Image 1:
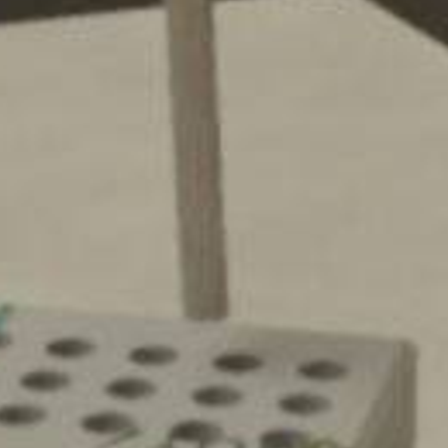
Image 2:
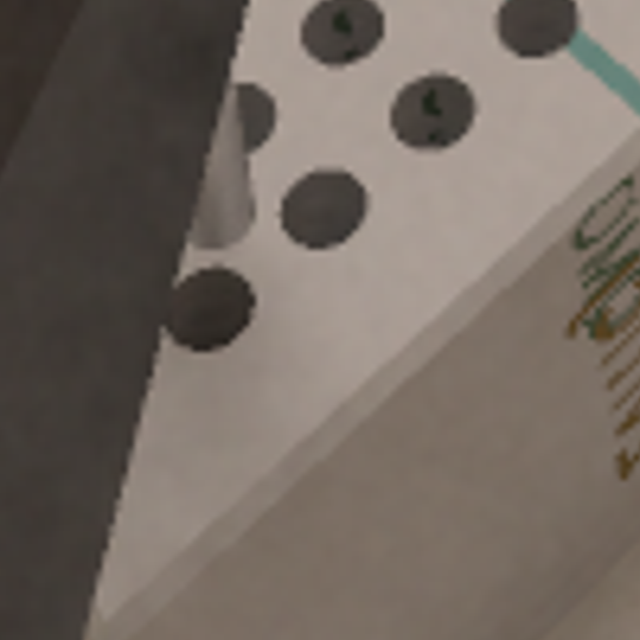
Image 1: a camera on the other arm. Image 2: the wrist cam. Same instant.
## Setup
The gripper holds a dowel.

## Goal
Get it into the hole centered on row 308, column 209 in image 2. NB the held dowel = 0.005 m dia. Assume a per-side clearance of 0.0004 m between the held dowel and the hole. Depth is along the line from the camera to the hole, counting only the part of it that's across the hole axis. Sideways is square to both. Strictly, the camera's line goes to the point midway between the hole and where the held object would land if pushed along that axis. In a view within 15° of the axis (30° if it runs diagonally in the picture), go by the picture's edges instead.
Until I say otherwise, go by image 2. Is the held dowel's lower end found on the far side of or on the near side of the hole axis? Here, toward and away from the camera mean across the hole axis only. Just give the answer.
Far side
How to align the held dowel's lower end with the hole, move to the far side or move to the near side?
Near side
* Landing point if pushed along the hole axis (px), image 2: (231,258)
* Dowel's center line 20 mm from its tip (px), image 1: (195,131)
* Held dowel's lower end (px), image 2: (216,213)
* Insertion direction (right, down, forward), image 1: [-0.03, 0.88, 0.47]
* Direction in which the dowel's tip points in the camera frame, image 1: [0.01, 0.91, 0.42]
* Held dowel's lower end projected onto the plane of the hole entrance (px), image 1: (206,366)
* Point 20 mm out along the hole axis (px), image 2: (152,150)
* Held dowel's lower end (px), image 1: (205,315)
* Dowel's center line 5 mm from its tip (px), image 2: (208,174)
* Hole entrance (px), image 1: (238,363)
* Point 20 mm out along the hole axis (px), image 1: (236,185)
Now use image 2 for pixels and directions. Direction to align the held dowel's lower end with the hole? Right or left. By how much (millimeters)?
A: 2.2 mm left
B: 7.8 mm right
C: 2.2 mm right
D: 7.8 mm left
A
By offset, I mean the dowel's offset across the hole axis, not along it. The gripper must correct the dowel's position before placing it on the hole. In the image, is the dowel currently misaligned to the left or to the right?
To the right
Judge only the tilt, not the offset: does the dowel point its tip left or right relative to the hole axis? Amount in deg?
3.6 degrees left
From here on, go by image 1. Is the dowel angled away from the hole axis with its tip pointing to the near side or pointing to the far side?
Near side
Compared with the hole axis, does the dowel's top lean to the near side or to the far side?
Far side
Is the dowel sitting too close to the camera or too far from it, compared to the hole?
Too close
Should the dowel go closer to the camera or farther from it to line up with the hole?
Farther
